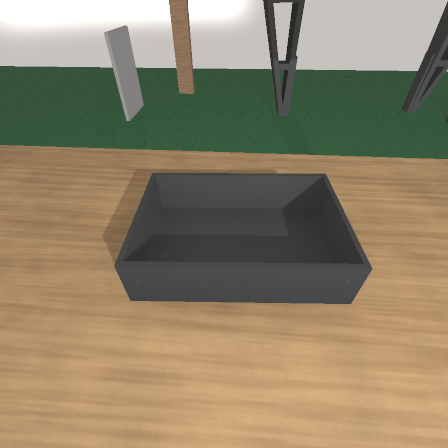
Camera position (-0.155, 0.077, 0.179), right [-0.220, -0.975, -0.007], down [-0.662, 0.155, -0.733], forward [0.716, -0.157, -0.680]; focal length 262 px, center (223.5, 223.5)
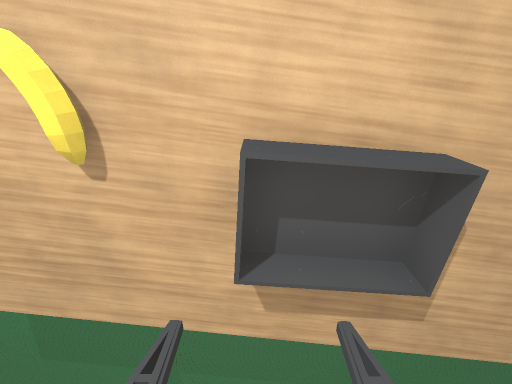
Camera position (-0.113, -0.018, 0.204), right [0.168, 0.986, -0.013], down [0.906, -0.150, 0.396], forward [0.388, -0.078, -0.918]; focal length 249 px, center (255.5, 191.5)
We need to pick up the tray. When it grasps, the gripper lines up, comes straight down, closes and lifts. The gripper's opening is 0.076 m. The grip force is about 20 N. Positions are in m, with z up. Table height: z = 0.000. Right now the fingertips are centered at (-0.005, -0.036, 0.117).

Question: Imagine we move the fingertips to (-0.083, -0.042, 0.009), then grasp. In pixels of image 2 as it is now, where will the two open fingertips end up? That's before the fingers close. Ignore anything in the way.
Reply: (186, 131) and (284, 130)

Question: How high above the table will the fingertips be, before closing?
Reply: 0.009 m

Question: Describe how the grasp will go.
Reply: The fingers miss it, and close on air.

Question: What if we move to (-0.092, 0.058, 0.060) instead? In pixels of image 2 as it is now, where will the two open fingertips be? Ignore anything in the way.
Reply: (334, 99) and (476, 99)

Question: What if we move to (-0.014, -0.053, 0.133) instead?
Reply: (130, 346) and (307, 347)
